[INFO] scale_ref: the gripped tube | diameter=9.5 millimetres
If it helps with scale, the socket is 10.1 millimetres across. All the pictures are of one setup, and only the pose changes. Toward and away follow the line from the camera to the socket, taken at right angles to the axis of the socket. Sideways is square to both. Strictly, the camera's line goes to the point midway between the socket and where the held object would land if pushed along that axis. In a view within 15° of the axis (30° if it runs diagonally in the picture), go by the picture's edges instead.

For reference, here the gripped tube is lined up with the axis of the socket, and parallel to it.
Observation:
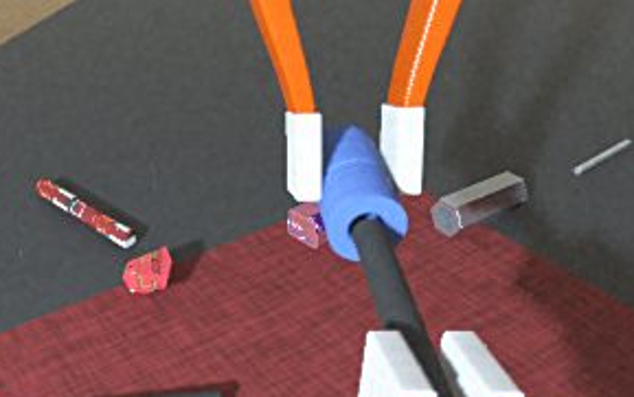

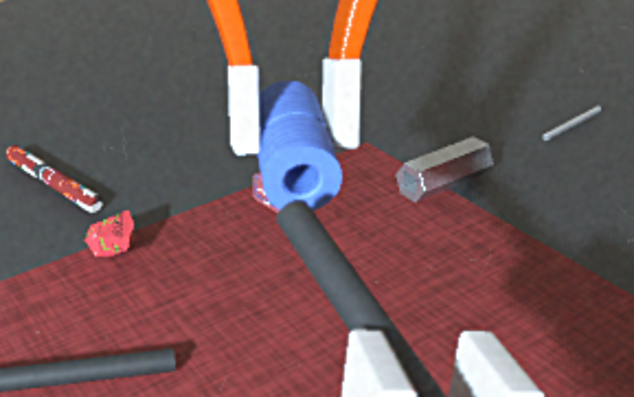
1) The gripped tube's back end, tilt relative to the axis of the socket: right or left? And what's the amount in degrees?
right, 17°
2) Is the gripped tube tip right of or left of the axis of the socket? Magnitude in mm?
left, 5 mm
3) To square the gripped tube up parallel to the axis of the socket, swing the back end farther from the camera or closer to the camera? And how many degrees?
closer, 15°
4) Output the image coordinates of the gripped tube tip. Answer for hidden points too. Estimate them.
[292, 213]
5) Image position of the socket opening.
[302, 181]
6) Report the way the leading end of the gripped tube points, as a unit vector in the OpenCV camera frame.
[-0.36, -0.71, 0.60]

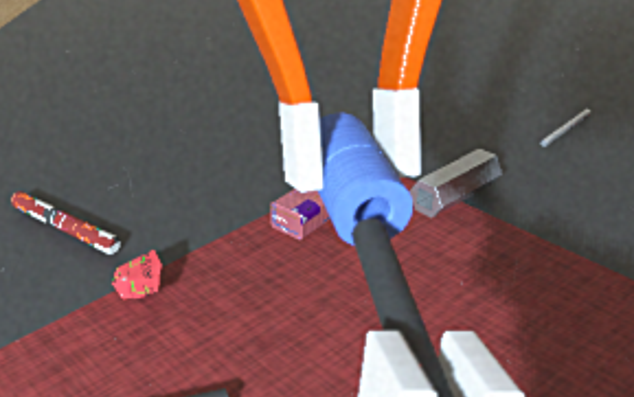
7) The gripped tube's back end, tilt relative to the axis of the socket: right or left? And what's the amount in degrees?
left, 5°
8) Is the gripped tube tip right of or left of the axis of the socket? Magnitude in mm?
left, 4 mm
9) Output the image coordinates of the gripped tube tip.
[368, 232]
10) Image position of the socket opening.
[373, 214]
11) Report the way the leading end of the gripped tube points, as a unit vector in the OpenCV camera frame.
[-0.01, -0.62, 0.79]
